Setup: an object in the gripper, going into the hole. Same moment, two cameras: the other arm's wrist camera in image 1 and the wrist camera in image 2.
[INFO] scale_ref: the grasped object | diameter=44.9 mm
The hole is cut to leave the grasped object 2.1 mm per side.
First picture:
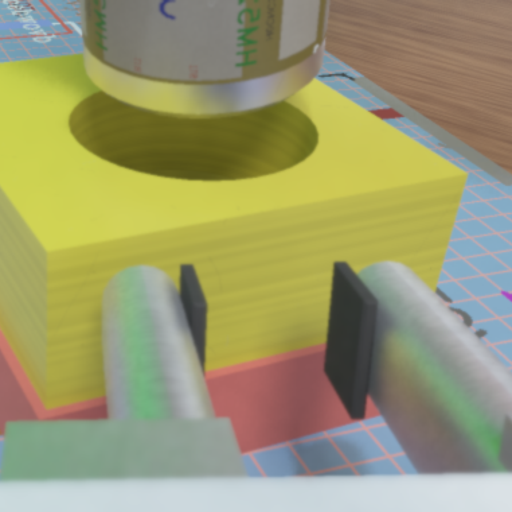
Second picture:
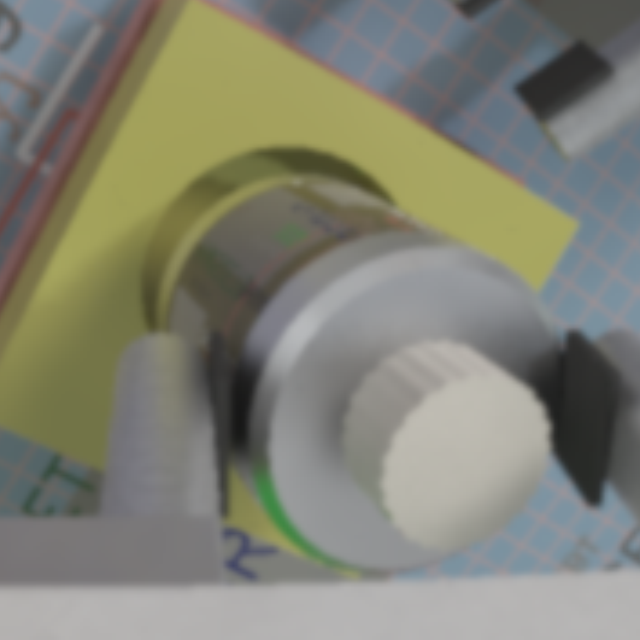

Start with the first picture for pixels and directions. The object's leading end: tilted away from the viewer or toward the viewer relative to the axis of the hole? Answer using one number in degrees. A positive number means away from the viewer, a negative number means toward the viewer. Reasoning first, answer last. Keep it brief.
If it were straight, the object would be seen about 70° from end-on
It's seen about 63° from end-on
Its tail end leans 70 - 63 = 7° toward the viewer, so its leading end points away from the viewer
Final answer: +7
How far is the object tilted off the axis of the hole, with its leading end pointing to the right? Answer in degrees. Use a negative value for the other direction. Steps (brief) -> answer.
Leading end at (201, 64)
10 mm back along its center line: (202, 13)
If it were straight, that would be at (206, 11)
The difference has a component of 3.9 px to the left
At about 5.45 px/mm, that's 3.9 / 5.45 = 0.7 mm
Its tail end leans asin(0.7 / 10) = 4° that way, so its leading end points to the right
Final answer: +4
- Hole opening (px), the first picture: (192, 124)
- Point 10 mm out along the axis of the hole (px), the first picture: (197, 75)
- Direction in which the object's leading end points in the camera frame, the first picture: [0.07, 0.75, 0.66]
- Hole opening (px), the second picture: (282, 285)
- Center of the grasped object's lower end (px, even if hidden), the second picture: (287, 307)
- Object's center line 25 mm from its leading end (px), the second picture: (346, 358)
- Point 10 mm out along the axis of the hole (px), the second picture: (294, 303)
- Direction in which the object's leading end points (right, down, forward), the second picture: [-0.26, -0.36, 0.90]
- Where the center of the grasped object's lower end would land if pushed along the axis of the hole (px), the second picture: (273, 286)
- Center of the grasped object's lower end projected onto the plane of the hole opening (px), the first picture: (196, 122)
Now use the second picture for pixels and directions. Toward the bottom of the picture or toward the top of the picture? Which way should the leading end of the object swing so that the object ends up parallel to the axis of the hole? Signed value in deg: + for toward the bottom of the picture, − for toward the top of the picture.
0
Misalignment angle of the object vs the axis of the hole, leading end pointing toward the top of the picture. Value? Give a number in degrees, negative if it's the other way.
0
